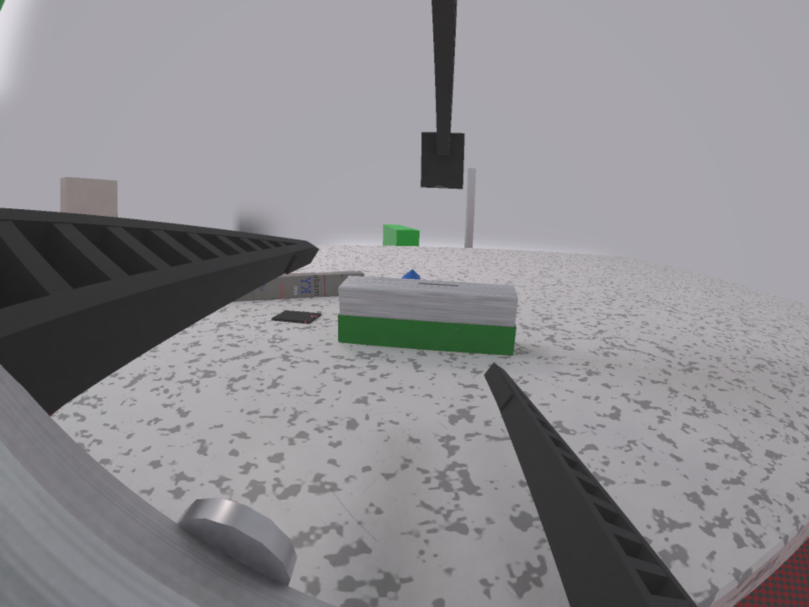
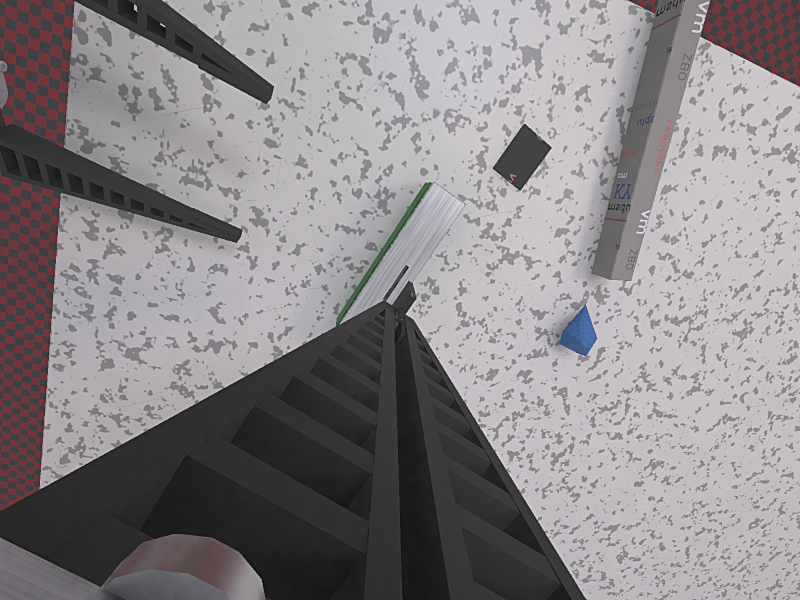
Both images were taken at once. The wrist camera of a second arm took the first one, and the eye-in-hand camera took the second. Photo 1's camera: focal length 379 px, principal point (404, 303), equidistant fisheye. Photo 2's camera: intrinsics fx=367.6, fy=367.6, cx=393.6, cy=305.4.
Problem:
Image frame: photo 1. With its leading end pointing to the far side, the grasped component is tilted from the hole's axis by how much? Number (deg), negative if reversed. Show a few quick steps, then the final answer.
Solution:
If it were straight, the grasped component would be seen about 86° from end-on
It's seen about 86° from end-on
Its back end leans 86 - 86 = 0°
Answer: 0

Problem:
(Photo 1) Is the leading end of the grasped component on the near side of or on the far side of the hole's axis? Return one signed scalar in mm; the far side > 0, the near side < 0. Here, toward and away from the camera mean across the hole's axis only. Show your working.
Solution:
Leading end at (441, 188), hole at (438, 284)
Gap along the axis ≈ 57.8 mm
Pushed straight in, it lands at (438, 284)
Its miss has a component of 0.0 px to the near side
Scale that way ≈ 0.54 px/mm
Offset = 0.0 / 0.54 = 0.0 mm
Answer: 0.0
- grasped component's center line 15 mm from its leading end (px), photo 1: (442, 162)
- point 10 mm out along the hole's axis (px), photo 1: (439, 268)
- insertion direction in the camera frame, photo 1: [-0.01, 0.93, 0.37]
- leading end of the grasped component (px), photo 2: (394, 304)
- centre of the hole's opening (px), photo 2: (395, 283)
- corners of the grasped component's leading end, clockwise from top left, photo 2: (408, 280), (412, 283), (381, 328), (377, 326)
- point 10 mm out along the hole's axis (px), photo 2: (395, 286)
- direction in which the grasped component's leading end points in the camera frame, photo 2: [0.01, -0.22, 0.98]
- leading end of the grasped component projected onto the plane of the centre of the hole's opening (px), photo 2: (395, 283)
